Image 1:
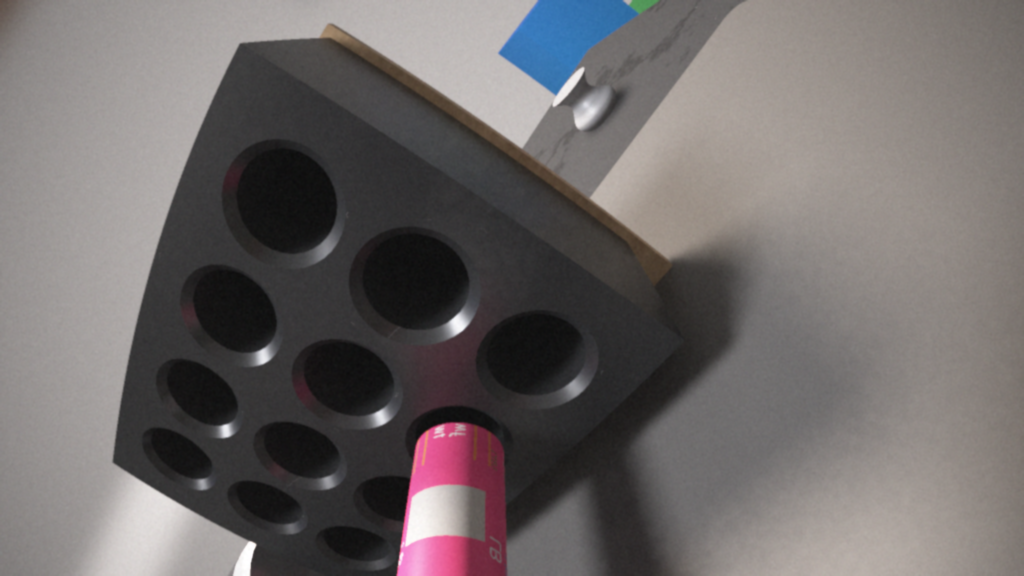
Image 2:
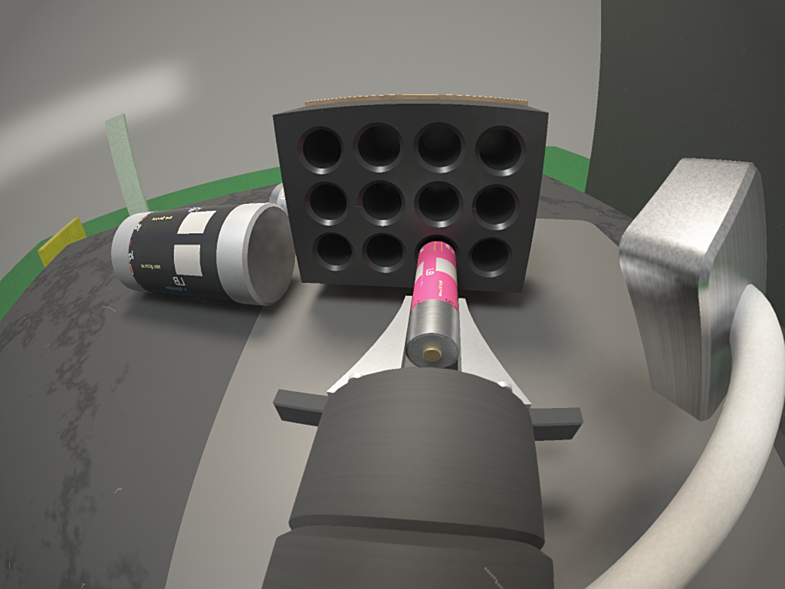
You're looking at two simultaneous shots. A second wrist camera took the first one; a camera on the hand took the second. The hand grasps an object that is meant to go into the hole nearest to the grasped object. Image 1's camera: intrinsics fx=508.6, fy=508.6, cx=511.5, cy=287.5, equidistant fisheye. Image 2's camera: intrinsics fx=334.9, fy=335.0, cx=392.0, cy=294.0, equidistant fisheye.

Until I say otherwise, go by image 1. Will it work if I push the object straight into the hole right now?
Yes. It's lined up and straight, so slide it straight in.

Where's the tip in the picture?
(459, 453)

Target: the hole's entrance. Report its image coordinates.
(459, 445)

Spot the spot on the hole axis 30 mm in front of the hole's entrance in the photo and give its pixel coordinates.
(452, 567)

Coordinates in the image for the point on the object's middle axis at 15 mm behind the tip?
(456, 509)

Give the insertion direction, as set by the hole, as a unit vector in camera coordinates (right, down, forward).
[-0.03, -0.47, 0.88]

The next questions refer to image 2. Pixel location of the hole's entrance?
(437, 255)

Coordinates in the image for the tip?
(437, 257)

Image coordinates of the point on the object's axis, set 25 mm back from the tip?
(435, 286)

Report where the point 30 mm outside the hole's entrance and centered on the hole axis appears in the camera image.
(435, 289)

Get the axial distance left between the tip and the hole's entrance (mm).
2.1

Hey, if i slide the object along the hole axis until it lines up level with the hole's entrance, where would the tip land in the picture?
(437, 255)

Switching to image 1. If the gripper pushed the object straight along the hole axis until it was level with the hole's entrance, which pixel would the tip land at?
(460, 446)
